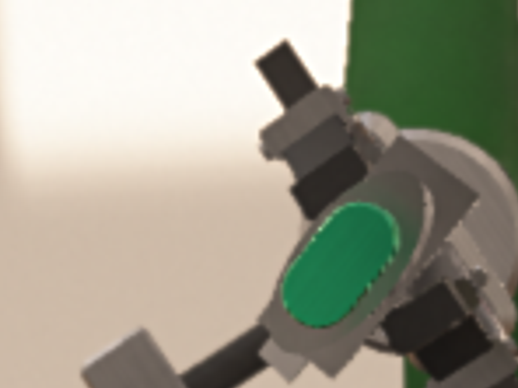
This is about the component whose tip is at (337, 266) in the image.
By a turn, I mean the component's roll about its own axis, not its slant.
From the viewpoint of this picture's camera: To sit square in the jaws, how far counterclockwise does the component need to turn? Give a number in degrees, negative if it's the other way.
-18
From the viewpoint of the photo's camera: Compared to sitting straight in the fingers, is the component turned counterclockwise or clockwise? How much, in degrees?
counterclockwise, 18 deg
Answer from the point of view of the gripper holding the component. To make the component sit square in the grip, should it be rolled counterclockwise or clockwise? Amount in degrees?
counterclockwise, 18 deg
